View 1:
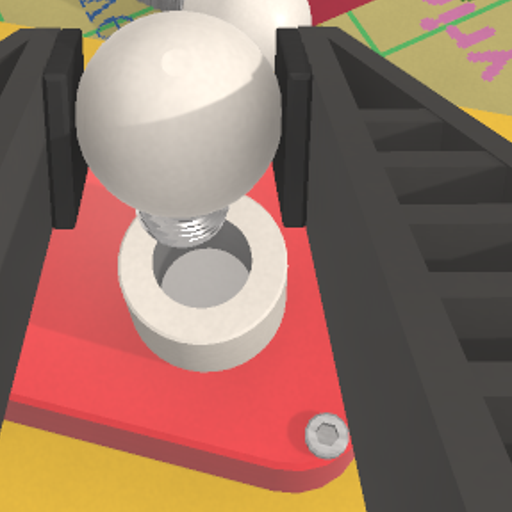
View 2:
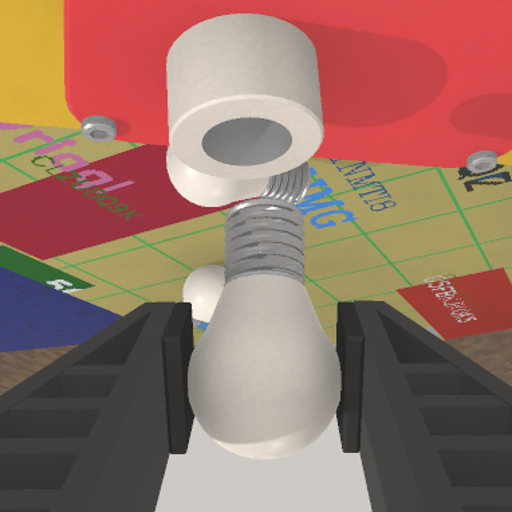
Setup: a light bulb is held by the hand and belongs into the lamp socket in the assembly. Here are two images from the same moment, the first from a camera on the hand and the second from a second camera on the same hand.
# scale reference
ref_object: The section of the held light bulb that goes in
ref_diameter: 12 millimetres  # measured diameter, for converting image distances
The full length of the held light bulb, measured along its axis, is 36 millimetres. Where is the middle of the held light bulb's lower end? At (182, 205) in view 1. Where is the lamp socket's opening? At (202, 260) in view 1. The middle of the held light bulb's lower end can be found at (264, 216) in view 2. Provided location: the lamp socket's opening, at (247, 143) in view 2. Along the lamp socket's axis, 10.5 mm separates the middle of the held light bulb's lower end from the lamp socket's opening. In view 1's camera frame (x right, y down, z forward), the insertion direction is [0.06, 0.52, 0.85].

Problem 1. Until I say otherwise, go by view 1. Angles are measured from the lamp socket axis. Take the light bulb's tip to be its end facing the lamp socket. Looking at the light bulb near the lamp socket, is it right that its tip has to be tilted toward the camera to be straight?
Yes

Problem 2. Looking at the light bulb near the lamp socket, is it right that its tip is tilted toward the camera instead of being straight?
No

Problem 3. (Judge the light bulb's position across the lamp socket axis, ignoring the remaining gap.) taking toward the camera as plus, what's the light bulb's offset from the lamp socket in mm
-3.5 mm

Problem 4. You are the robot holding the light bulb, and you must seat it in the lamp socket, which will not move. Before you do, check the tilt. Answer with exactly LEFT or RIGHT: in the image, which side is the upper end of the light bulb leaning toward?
RIGHT

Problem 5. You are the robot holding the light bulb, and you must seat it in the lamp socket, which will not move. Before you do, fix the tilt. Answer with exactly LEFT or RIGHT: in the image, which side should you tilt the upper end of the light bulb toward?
LEFT

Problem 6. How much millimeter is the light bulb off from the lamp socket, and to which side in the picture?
1.4 mm to the left

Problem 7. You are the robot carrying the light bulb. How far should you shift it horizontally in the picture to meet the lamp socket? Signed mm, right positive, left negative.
+1.4 mm
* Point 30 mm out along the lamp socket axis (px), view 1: (185, 154)
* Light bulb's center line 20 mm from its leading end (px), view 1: (179, 136)
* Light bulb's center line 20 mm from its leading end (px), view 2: (264, 344)
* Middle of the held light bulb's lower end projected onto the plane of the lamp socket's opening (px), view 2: (260, 153)
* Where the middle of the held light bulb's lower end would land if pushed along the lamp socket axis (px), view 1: (188, 238)
